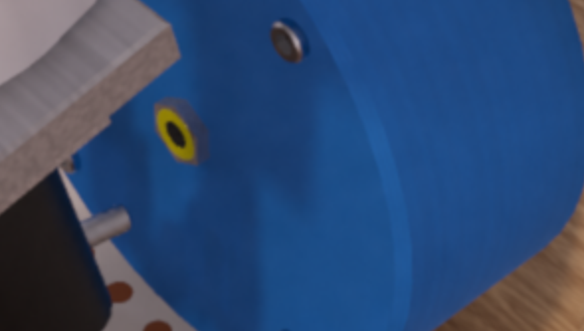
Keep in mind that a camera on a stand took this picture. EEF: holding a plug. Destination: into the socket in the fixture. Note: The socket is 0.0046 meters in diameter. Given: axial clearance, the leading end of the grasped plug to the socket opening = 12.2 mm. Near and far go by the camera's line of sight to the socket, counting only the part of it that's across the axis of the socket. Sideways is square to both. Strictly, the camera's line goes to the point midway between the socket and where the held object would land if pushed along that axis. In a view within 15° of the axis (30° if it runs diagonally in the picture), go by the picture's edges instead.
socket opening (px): (175, 134)
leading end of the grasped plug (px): (127, 215)
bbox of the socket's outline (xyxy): [165, 120, 186, 148]
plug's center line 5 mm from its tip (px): (96, 229)
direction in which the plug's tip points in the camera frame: [0.85, -0.35, 0.39]
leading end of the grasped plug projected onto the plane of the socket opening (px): (193, 173)
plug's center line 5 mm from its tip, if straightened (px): (99, 232)
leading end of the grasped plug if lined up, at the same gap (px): (109, 175)
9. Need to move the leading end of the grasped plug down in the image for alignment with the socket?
no
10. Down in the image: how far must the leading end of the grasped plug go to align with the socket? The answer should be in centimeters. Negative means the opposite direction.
-0.61
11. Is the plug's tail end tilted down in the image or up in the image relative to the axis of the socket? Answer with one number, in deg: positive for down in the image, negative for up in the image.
-6.4
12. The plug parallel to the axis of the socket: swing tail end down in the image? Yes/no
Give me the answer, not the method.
yes
